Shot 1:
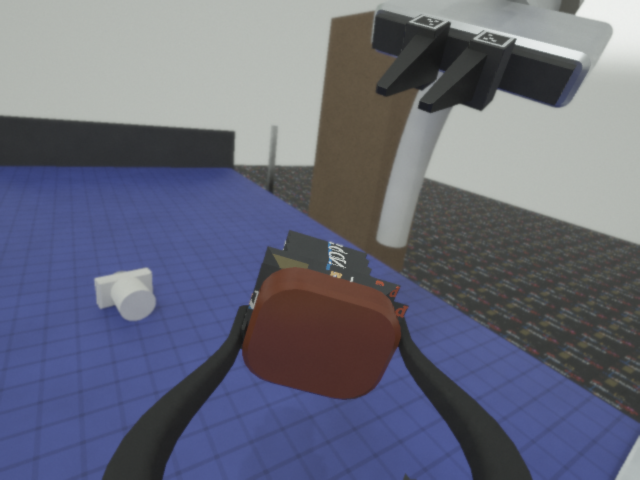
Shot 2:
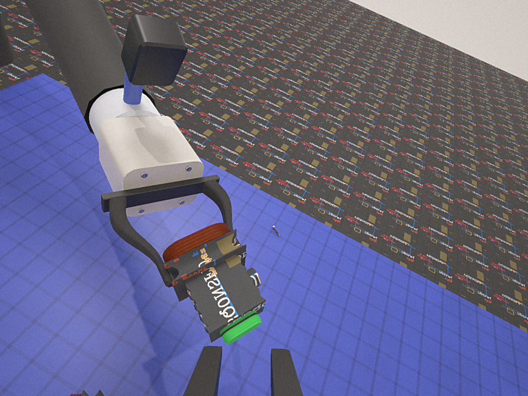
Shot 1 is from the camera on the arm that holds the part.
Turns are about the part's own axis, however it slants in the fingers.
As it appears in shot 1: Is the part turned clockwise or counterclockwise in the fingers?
clockwise
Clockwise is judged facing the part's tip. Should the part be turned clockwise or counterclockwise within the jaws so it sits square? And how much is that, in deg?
clockwise, 17.5°
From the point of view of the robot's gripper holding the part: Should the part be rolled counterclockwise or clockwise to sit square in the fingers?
counterclockwise
